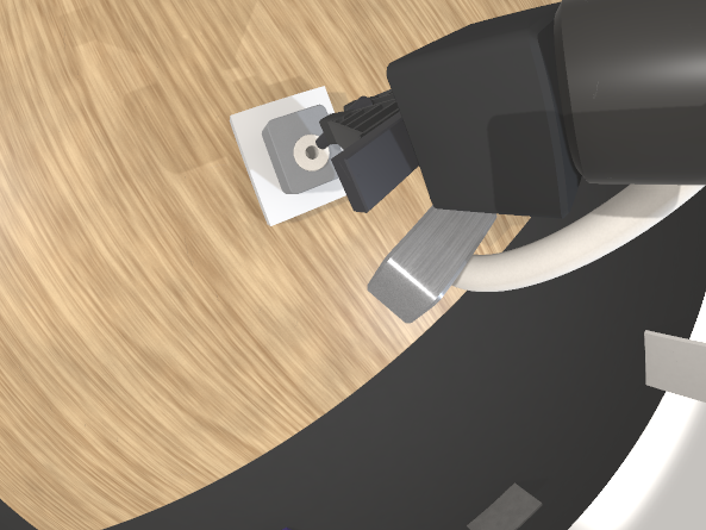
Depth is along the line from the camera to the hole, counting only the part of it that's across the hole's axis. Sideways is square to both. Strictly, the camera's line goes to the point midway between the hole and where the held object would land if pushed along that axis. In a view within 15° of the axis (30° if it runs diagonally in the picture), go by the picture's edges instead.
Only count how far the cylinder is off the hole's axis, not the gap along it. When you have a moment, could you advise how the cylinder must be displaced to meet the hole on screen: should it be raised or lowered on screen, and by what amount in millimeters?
Lowered, 2.4 mm
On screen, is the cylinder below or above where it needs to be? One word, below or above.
above
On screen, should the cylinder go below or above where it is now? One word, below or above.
below
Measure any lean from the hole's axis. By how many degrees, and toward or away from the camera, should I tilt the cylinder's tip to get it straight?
14 degrees, away from the camera.
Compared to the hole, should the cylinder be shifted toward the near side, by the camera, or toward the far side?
Toward the near side, 4.6 mm.
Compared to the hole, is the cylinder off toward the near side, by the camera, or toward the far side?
Toward the far side, 4.6 mm.
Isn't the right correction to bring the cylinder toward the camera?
Yes
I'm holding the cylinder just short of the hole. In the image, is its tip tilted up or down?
Down
